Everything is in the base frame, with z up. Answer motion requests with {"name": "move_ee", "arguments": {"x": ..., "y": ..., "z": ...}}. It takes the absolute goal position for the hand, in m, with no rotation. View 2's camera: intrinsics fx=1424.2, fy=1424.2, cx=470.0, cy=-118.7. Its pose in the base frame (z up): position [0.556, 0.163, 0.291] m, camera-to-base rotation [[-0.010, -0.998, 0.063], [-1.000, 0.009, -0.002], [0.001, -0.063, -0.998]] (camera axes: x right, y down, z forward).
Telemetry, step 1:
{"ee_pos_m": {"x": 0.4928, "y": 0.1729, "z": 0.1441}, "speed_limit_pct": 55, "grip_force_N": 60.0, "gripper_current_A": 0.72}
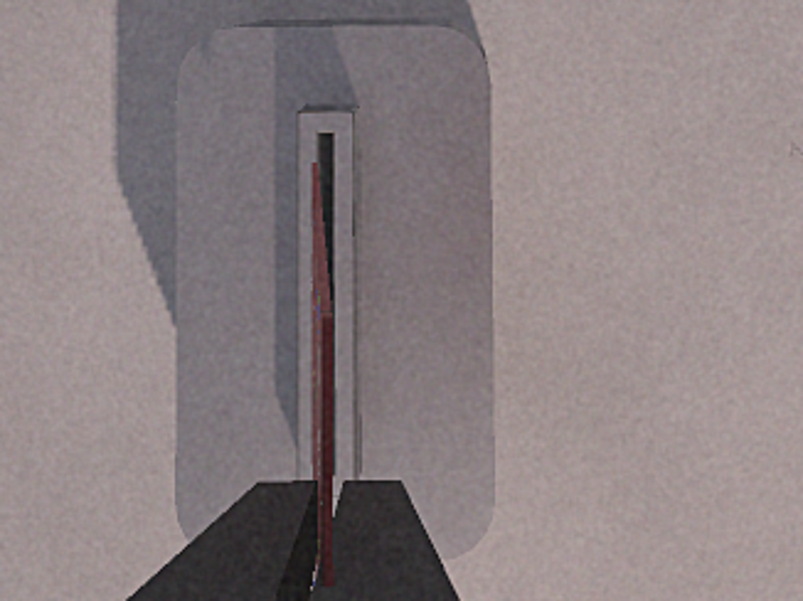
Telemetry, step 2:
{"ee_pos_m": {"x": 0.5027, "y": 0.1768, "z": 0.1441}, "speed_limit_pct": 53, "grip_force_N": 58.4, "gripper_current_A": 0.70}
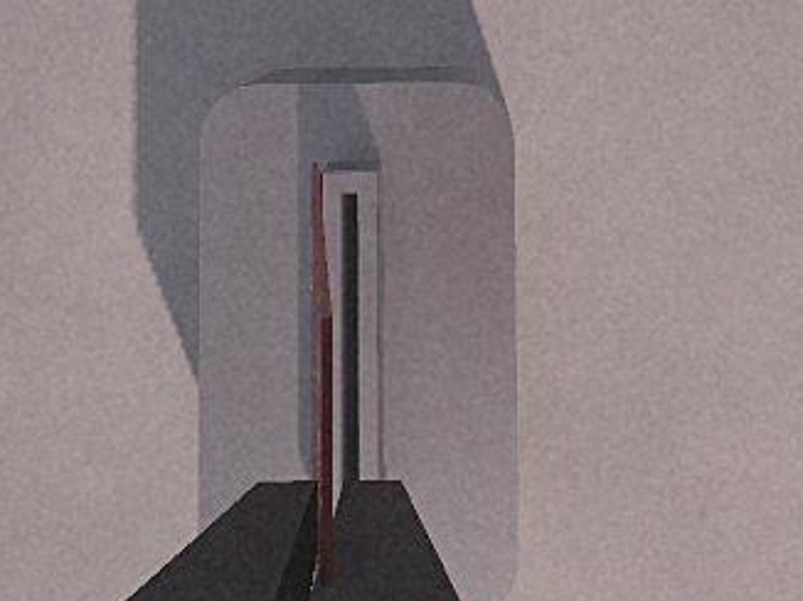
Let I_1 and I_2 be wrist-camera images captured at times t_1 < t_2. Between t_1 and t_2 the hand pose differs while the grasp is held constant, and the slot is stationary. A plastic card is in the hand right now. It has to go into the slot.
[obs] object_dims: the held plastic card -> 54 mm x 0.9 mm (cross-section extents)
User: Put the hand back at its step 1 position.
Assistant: {"name": "move_ee", "arguments": {"x": 0.4928, "y": 0.1729, "z": 0.1441}}

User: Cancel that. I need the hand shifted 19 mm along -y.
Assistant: {"name": "move_ee", "arguments": {"x": 0.5027, "y": 0.1578, "z": 0.1441}}

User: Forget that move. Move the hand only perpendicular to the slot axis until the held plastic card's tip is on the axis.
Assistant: {"name": "move_ee", "arguments": {"x": 0.4920, "y": 0.1749, "z": 0.1441}}
